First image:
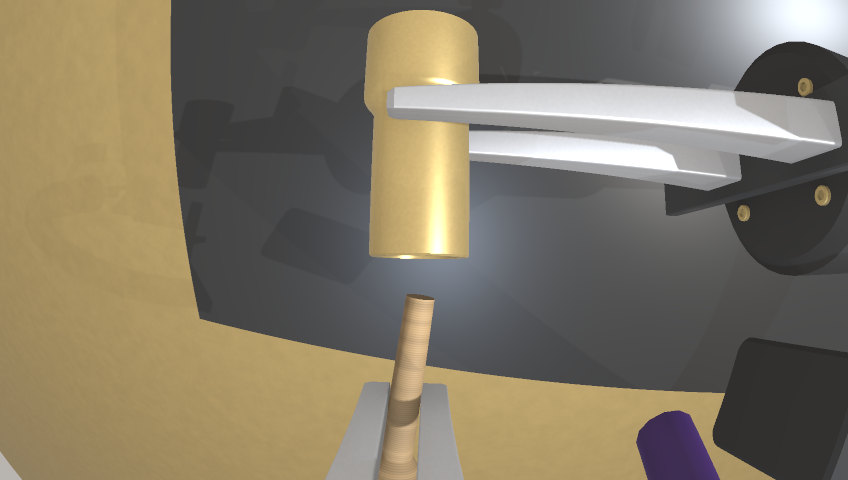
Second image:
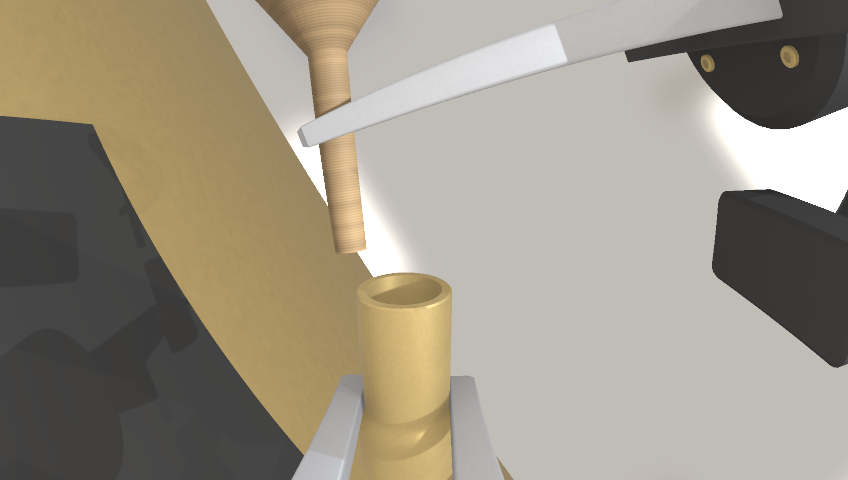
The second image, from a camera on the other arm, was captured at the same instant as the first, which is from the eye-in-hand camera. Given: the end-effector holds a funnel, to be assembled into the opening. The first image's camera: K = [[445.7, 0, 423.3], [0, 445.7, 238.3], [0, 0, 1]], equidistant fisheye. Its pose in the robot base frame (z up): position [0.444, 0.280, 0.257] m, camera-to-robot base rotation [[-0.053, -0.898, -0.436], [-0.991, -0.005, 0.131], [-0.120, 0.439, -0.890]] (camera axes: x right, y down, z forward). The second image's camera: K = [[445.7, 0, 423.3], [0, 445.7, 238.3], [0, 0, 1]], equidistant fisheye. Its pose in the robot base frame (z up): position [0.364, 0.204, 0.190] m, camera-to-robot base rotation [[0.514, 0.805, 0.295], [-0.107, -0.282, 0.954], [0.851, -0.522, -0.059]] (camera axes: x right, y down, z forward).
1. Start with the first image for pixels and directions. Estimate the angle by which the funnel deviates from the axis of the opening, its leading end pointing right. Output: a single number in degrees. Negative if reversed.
8

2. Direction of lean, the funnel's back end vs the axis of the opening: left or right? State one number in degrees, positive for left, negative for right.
8

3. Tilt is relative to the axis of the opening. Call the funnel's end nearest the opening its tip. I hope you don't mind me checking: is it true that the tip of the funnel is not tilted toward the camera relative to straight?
No

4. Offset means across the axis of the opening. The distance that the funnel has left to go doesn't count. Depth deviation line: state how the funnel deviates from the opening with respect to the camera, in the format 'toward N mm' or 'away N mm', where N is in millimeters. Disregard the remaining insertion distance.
away 11 mm

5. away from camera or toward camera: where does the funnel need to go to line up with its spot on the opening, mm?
toward camera, 11 mm
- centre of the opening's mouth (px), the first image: (418, 257)
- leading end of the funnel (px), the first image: (420, 296)
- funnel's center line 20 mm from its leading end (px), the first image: (408, 376)
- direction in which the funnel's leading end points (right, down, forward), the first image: [0.15, -0.99, -0.04]
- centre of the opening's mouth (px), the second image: (403, 288)
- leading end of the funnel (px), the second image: (351, 250)
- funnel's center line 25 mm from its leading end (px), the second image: (335, 134)
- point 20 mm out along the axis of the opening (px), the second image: (402, 198)
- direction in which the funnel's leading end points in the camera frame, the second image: [0.12, 0.98, 0.15]
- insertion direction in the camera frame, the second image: [0.01, 0.96, 0.28]
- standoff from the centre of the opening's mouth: 9 mm
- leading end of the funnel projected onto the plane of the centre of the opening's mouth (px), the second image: (353, 288)
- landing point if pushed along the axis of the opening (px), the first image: (421, 259)

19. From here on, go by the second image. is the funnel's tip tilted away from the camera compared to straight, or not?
no

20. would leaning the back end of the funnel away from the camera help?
no
